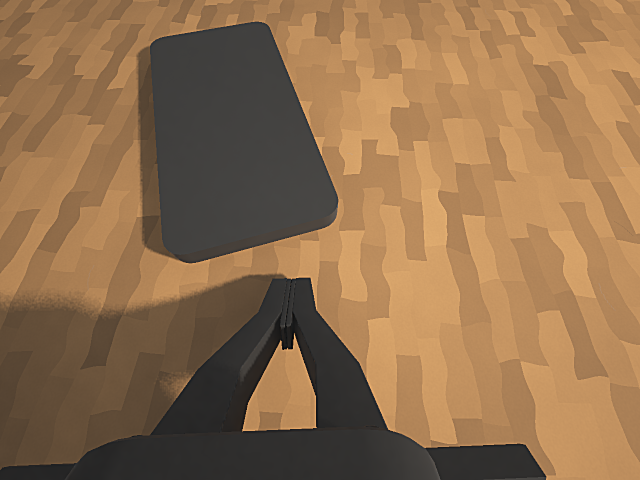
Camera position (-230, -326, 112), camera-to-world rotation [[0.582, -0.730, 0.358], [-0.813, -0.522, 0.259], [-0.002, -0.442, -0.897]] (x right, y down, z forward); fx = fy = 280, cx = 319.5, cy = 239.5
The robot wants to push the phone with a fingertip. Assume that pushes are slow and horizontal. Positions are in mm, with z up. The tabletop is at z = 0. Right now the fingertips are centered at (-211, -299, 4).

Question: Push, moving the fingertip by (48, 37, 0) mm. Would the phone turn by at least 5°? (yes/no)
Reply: yes

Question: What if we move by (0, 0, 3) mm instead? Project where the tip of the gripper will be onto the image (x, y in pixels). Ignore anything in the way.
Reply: (291, 286)

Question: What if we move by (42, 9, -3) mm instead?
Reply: (334, 207)

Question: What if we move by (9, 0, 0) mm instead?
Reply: (305, 271)

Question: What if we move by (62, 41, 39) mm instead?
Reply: (299, 73)
